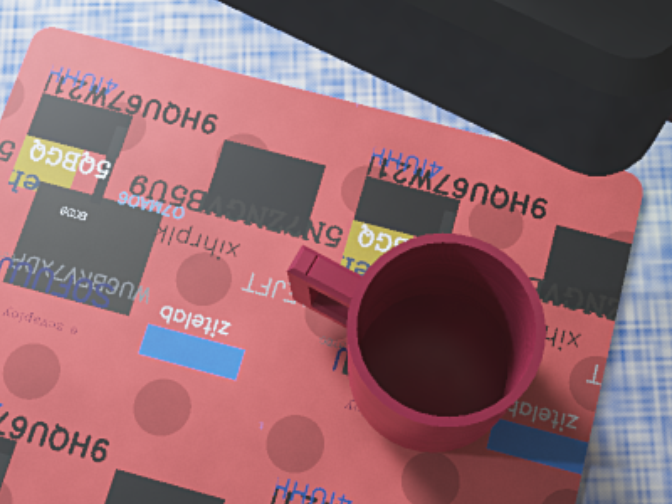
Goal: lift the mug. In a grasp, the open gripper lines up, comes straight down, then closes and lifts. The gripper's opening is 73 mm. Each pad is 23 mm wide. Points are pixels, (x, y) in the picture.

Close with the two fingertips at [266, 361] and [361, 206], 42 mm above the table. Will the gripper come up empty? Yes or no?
No
